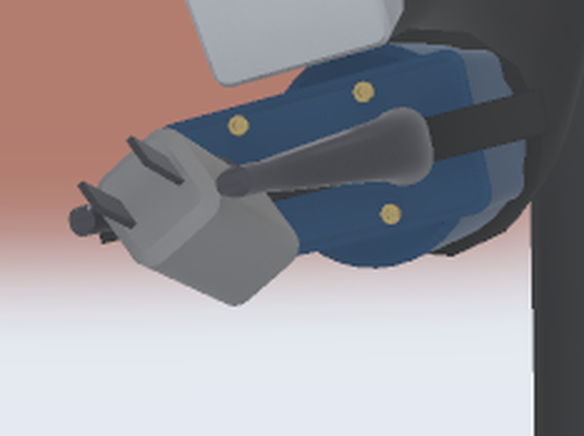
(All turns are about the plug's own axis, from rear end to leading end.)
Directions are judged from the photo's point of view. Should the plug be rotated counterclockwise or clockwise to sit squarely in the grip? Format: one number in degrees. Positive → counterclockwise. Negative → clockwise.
-28
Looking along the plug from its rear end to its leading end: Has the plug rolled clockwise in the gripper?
yes
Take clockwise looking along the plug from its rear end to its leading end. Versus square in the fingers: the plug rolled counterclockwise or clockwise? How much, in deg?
clockwise, 28 degrees
